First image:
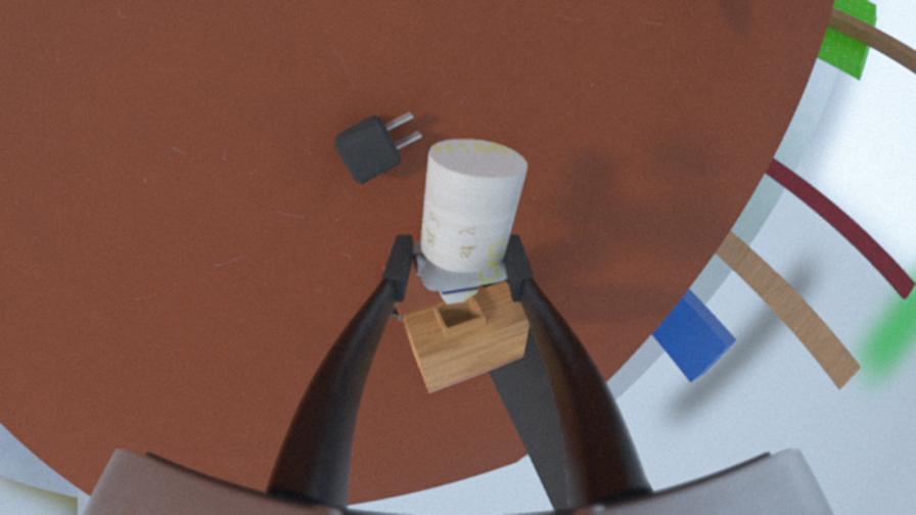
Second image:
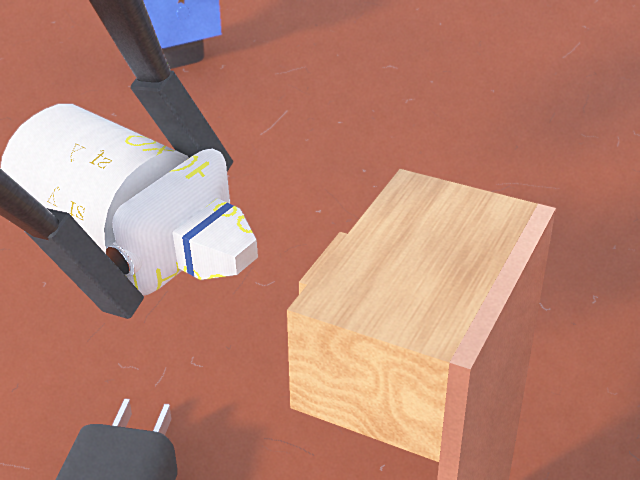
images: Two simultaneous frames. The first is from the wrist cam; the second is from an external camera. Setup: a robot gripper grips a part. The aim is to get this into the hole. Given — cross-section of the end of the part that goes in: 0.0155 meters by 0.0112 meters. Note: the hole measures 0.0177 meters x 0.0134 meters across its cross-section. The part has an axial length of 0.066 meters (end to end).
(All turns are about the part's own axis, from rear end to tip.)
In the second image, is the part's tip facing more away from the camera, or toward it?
Toward
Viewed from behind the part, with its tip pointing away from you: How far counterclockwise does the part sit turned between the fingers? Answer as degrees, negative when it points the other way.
+18.5
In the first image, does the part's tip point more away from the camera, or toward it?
Away
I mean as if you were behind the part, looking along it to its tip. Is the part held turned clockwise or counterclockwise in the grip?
Counterclockwise
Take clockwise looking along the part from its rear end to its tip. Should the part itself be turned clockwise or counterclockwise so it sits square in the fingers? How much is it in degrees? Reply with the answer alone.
18.5 degrees clockwise
